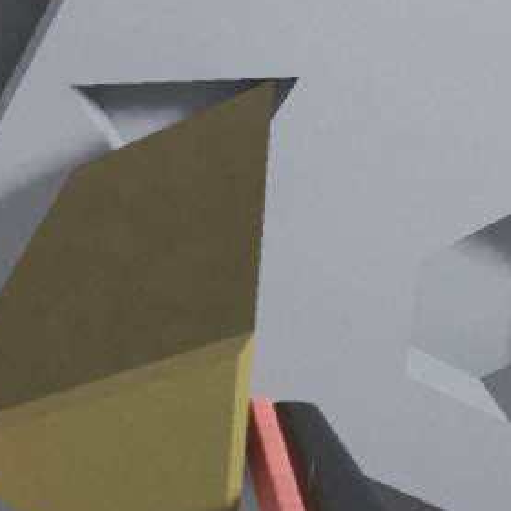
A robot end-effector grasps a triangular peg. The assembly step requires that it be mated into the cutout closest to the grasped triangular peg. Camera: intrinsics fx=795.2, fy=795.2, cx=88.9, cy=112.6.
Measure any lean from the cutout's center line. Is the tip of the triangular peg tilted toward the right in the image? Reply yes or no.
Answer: yes
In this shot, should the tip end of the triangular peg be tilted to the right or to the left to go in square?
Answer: It should be tilted to the left.
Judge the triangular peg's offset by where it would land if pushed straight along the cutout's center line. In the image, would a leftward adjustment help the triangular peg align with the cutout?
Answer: Yes
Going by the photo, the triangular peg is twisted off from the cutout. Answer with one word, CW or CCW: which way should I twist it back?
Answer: CW
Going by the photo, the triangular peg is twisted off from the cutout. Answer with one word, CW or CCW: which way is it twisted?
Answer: CCW
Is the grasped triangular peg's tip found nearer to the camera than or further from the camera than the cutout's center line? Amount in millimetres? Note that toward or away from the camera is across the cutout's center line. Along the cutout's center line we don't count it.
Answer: 2.1 mm further
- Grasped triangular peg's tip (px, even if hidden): [199, 177]
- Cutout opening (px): [183, 142]
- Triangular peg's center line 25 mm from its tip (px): [181, 249]
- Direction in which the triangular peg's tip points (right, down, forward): [0.23, -0.35, 0.91]
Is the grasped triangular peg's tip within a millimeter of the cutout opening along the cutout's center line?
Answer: No
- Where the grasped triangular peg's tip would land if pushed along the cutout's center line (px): [191, 151]
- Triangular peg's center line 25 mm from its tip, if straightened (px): [222, 250]
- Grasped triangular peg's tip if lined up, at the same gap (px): [191, 168]
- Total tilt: 14°
